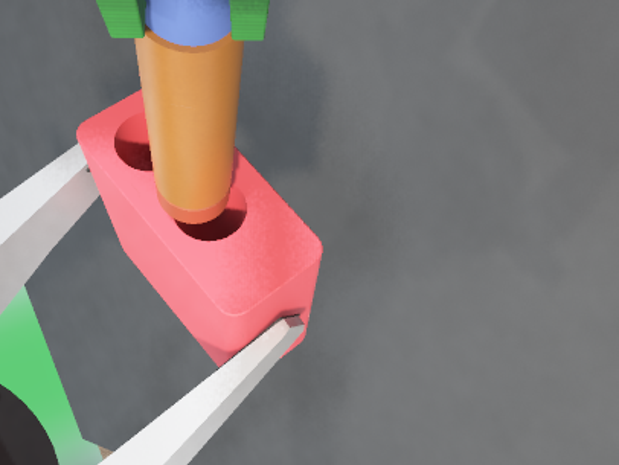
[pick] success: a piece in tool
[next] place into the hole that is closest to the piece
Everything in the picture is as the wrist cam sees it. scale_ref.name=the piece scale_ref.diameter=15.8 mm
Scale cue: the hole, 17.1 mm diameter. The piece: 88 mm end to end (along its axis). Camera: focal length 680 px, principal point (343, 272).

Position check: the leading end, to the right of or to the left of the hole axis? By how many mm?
3 mm left

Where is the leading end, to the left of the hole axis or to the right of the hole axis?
Left

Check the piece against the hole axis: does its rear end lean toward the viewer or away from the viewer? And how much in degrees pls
5.8° toward

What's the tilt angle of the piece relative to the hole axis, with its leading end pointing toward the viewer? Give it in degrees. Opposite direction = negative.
-5.8

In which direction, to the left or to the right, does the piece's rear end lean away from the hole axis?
Right

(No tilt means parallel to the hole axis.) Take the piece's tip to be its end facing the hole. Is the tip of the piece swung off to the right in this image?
No.
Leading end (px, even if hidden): (193, 192)
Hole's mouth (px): (209, 208)
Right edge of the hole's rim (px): (246, 203)
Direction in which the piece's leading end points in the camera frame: [-0.19, 0.31, 0.93]
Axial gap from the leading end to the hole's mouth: 7 mm
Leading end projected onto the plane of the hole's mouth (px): (196, 207)
